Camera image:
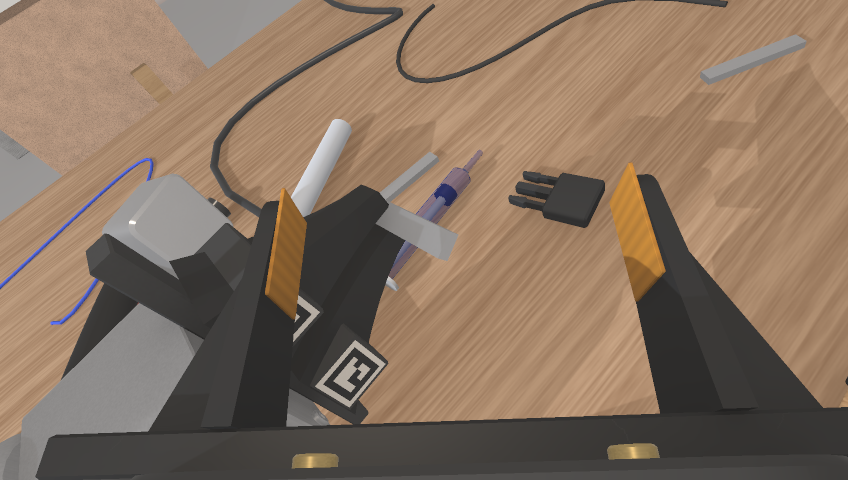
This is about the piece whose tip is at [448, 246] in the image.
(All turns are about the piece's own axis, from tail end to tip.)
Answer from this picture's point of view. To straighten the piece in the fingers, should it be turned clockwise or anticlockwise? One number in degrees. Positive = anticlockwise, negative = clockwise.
-25
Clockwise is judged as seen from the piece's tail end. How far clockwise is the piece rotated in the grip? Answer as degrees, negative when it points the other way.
25
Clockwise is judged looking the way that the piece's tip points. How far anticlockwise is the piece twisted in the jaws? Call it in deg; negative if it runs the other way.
-25
